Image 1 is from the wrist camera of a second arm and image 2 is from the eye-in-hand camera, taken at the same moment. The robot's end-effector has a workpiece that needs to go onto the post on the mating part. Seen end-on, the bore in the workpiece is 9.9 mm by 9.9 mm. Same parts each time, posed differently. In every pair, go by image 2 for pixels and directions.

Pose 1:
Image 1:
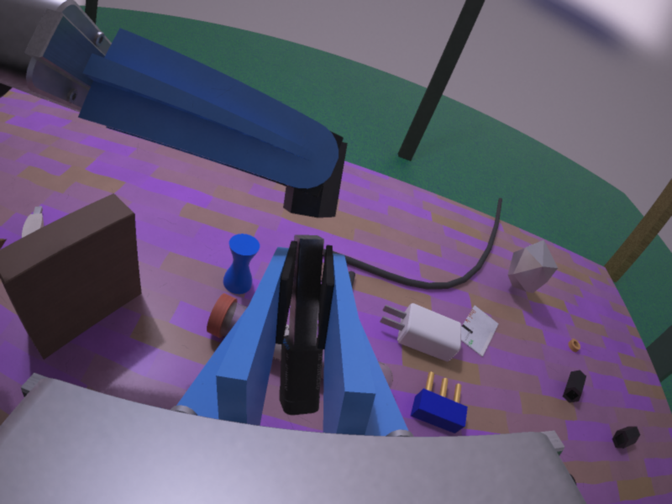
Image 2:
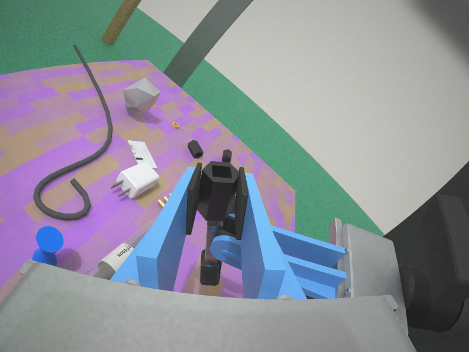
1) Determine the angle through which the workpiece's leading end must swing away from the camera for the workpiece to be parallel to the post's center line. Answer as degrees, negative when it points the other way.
3
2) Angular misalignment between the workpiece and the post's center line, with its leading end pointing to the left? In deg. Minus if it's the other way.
5
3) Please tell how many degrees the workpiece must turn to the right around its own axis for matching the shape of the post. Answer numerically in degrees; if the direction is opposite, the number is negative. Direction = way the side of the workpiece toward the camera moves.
-5
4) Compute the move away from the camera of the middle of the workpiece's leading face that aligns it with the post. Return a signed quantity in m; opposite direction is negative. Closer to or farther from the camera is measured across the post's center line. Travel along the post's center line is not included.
0.000

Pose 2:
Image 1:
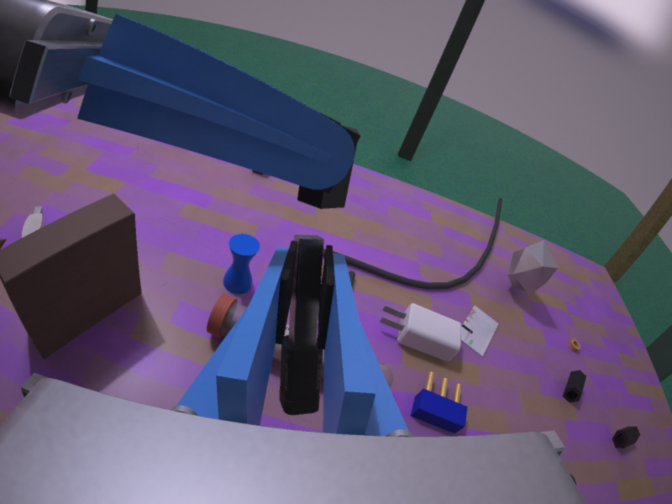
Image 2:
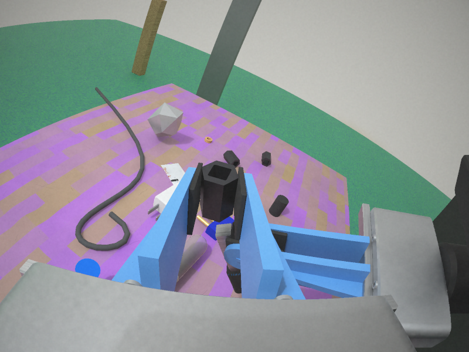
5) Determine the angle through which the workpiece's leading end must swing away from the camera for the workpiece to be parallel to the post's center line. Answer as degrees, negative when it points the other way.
-6
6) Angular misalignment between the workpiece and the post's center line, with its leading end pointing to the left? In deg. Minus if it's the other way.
17
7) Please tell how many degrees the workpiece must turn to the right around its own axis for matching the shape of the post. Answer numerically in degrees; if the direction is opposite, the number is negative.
15
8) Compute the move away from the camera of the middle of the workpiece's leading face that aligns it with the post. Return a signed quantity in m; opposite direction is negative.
-0.004

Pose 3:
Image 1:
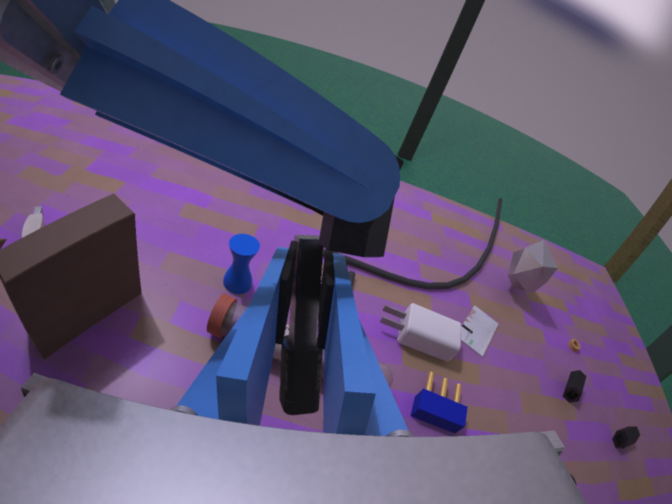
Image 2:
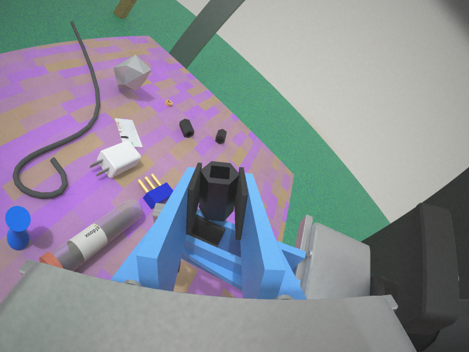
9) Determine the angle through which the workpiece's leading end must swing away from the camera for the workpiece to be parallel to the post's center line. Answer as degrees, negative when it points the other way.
6
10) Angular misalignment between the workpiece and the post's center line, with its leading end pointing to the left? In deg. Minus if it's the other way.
0
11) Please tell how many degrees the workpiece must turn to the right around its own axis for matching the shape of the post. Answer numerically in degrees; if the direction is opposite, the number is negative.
0

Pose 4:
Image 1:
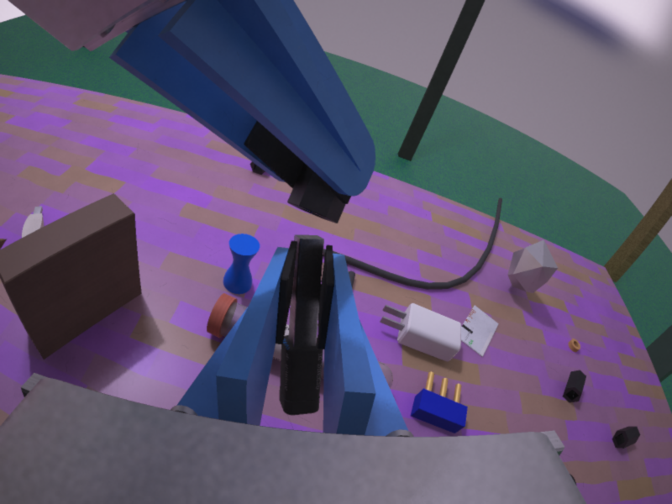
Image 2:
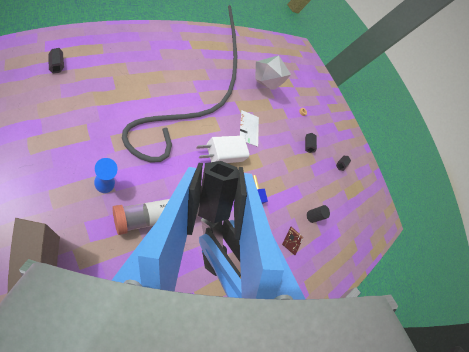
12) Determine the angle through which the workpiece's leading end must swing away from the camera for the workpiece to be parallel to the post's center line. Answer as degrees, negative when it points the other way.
16
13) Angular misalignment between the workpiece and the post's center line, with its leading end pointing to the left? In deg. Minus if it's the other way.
12
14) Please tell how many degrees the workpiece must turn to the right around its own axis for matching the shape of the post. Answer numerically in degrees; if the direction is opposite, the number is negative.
-12
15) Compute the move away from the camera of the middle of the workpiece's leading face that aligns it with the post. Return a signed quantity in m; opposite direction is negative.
0.001

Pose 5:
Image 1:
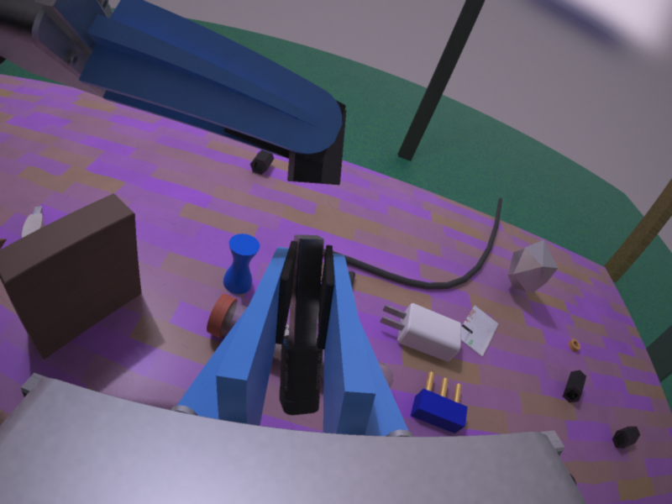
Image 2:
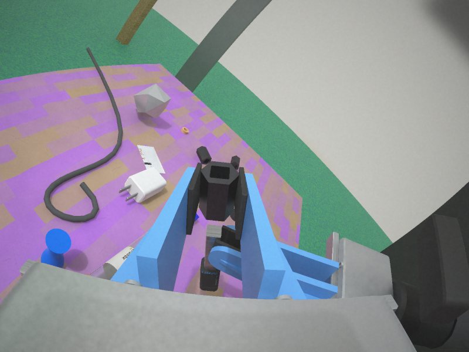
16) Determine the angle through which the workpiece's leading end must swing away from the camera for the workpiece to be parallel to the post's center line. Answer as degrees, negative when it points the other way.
0
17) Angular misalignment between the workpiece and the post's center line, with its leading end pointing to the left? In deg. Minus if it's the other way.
0
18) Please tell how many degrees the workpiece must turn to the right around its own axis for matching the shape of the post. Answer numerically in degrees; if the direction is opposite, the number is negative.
0
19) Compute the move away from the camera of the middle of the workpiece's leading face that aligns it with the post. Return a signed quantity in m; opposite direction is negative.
0.000
